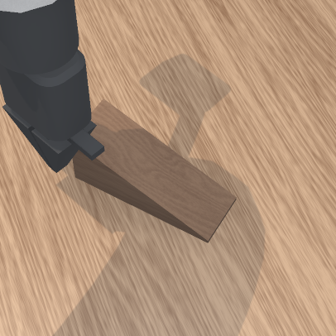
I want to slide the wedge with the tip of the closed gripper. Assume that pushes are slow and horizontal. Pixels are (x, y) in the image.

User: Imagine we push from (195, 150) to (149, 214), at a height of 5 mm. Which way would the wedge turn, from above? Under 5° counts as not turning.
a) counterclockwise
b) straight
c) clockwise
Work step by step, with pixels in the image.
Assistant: In the image, it goes mostly down.
The center of mass is at (135, 166). Projected to the push's height, it's at (135, 175).
The push's line passes right of the center of mass.
Pushing down, right of the center of mass, turns it clockwise.
Answer: c
